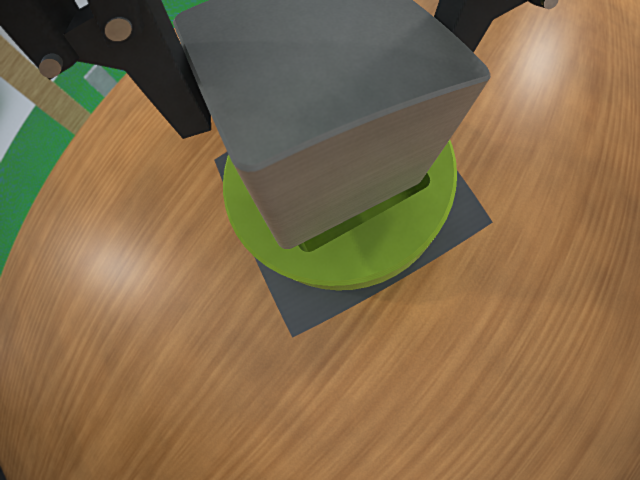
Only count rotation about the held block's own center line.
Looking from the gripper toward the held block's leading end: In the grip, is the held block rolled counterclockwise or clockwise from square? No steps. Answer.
Counterclockwise

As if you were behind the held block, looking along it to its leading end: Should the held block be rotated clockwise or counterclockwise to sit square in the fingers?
Clockwise

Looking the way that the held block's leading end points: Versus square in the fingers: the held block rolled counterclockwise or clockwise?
Counterclockwise

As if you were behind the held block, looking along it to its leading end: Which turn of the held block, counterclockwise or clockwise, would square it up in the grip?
Clockwise
